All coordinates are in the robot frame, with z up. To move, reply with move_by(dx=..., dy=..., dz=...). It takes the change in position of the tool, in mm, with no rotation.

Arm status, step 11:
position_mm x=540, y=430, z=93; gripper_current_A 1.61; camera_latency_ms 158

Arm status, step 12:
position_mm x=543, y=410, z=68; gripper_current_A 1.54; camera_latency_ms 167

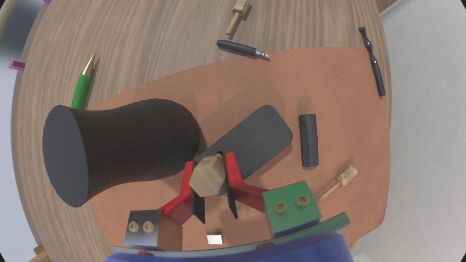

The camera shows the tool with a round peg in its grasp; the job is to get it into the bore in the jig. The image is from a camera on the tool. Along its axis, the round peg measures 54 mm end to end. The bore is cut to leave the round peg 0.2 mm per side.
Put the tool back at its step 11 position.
move_by(dx=-3, dy=20, dz=25)
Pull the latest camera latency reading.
167 ms
